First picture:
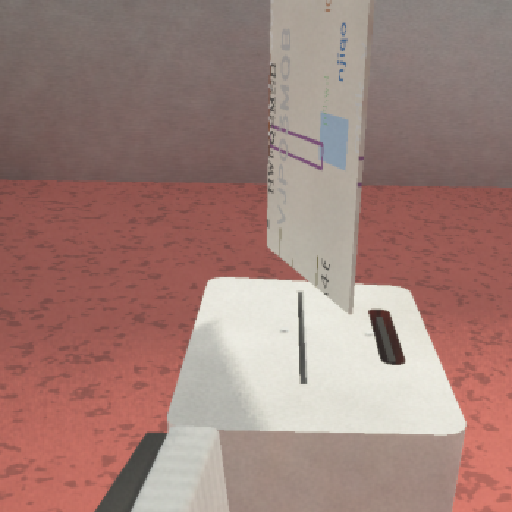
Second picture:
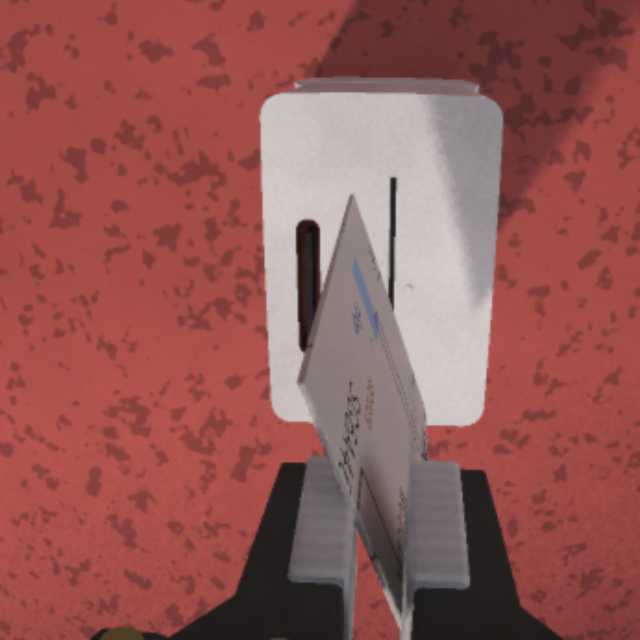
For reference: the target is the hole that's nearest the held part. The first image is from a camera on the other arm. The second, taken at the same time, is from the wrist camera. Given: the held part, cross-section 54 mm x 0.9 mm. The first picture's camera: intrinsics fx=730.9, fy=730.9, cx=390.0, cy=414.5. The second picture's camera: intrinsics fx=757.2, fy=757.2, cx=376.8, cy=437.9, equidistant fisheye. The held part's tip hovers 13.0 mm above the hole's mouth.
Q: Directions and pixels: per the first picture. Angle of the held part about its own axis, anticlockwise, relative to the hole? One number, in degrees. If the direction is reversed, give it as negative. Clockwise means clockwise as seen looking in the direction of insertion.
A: 18
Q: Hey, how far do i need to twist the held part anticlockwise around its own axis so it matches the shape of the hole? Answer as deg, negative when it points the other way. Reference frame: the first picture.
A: -18
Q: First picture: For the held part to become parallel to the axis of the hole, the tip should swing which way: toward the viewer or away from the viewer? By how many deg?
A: away, 3 degrees
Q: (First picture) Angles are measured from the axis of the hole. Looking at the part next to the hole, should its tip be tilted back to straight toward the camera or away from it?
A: Its tip should be tilted back away from the camera.
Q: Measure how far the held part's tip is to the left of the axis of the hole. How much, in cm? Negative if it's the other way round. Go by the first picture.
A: -0.01
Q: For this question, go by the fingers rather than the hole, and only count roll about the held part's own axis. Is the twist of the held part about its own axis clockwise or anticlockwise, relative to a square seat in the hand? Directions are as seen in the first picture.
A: anticlockwise
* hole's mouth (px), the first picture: (301, 331)
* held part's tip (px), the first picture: (304, 276)
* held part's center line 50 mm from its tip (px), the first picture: (313, 22)
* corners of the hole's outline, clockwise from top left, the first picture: (297, 292), (302, 293), (306, 381), (299, 381)
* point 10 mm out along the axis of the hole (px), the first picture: (303, 289)
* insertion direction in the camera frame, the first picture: [-0.09, 0.88, 0.47]
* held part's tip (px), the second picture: (390, 307)
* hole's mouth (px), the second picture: (391, 290)
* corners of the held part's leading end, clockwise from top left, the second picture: (351, 200), (356, 199), (424, 404), (420, 405)
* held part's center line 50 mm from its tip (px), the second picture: (384, 422)
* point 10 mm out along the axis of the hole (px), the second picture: (390, 303)
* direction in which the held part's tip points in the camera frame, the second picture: [0.03, -0.52, 0.85]
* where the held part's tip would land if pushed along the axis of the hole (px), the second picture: (391, 289)
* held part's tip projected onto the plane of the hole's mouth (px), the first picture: (301, 331)
